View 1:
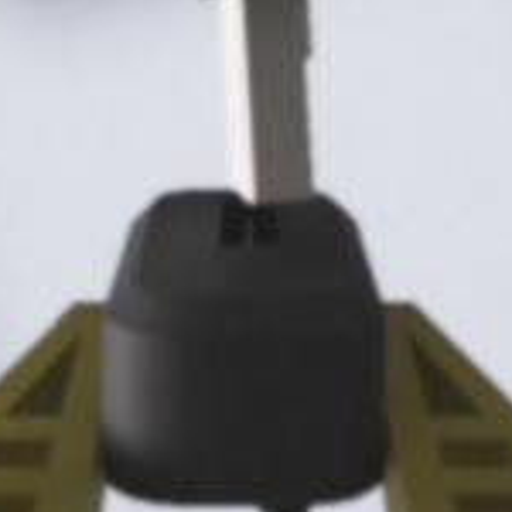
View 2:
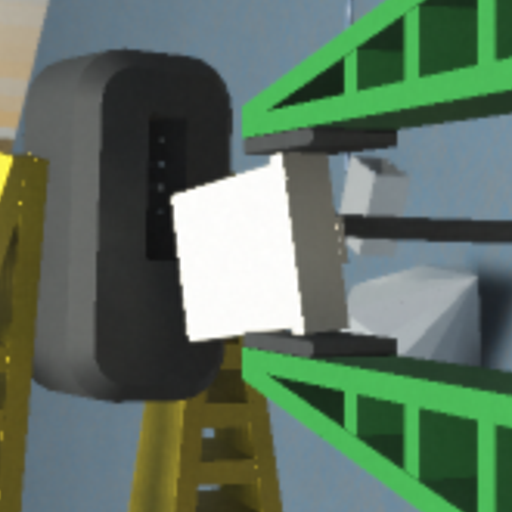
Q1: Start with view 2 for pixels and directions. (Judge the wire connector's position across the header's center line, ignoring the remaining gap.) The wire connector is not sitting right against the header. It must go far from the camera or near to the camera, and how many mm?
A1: Near to the camera, by 1.6 mm.

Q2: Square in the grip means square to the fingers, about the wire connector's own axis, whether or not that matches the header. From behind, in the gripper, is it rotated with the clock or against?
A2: against

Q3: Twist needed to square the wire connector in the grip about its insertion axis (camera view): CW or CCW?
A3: CW

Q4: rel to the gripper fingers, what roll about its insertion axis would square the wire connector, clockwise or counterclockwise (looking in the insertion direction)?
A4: clockwise

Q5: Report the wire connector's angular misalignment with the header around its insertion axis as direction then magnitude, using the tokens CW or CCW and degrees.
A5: CCW 6

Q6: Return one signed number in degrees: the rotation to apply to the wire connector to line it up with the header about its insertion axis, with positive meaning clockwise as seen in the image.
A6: 6

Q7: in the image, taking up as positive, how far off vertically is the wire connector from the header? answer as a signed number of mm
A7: -9.8 mm

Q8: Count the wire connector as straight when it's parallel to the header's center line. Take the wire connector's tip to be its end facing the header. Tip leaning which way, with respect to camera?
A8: Away from the camera.

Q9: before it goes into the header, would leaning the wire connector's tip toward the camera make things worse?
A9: no

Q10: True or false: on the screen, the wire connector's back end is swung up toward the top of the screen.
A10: True

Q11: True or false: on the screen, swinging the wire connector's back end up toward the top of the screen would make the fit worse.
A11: True
